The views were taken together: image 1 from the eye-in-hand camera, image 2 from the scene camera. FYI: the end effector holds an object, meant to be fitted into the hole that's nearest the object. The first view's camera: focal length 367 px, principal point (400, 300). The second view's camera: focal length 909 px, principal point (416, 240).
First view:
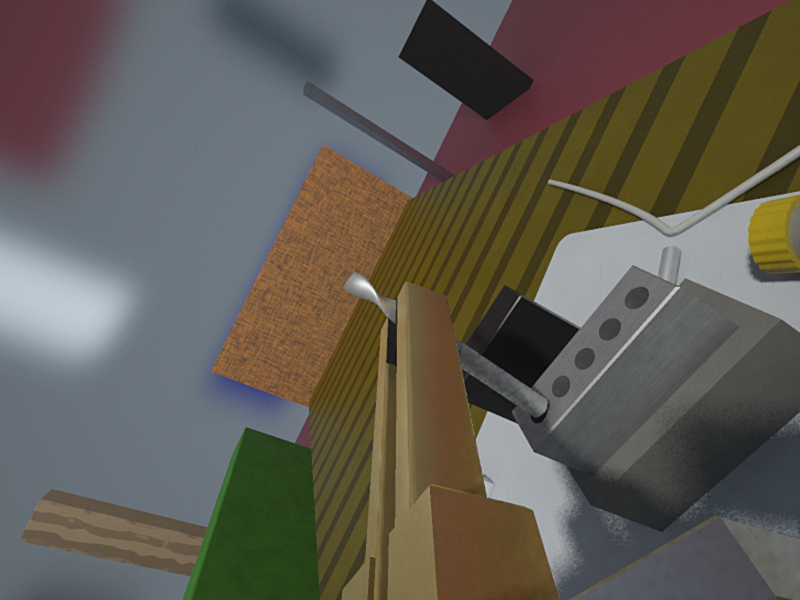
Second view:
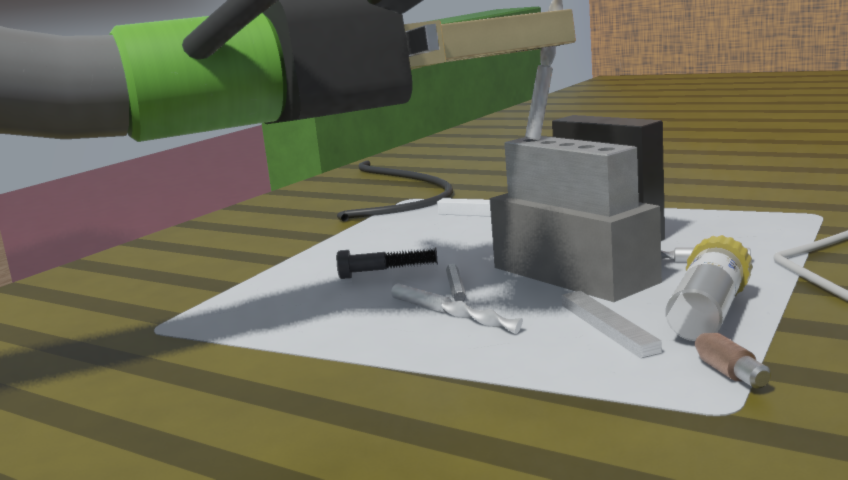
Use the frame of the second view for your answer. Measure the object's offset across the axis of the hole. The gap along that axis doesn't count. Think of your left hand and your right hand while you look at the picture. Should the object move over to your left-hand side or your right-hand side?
It should move over to the left-hand side.
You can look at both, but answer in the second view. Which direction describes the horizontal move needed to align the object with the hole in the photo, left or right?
Left
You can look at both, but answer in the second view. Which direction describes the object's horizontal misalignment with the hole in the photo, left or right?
Right
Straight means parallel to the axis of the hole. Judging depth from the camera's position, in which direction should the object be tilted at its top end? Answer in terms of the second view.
Toward the camera's position
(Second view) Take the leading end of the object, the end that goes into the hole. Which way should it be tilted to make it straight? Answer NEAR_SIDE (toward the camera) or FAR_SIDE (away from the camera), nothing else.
FAR_SIDE
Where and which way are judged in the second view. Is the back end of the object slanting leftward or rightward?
It slants rightward.
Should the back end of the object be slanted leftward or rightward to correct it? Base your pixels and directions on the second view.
It should be slanted leftward.
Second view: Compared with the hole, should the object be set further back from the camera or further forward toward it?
Further back
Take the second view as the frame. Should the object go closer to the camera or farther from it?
Farther
